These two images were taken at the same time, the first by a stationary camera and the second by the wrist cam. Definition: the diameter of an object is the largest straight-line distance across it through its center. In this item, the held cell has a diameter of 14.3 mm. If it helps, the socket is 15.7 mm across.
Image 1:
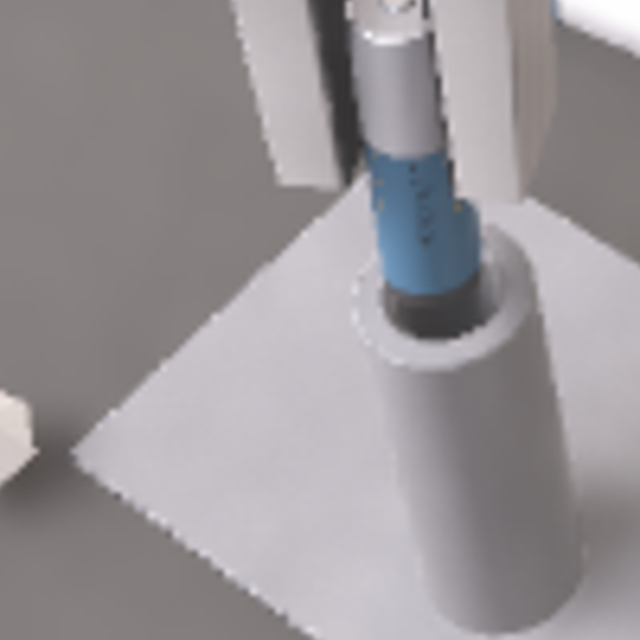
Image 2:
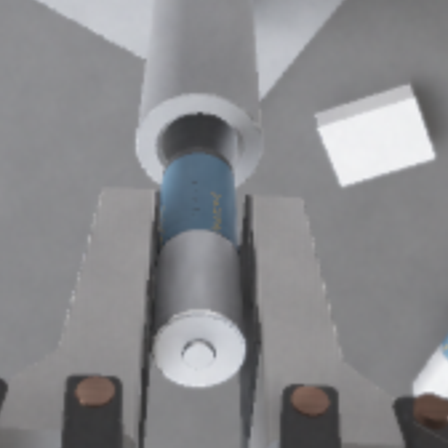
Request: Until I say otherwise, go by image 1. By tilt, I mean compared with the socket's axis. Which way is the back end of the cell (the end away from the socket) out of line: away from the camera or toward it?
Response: Away from the camera
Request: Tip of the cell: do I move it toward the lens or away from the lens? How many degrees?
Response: Away from the lens, 7°
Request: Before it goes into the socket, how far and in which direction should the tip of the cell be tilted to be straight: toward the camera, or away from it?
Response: 7° away from the camera
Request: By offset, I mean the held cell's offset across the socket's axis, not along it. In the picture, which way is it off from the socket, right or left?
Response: left
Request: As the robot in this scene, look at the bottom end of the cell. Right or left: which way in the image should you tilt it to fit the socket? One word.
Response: right
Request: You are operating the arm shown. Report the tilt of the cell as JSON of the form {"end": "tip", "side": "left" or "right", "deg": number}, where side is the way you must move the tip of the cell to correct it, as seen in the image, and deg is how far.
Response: {"end": "tip", "side": "right", "deg": 4}
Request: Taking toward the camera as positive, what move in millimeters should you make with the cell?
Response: -1.9 mm
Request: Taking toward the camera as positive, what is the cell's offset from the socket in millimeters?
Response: 1.9 mm
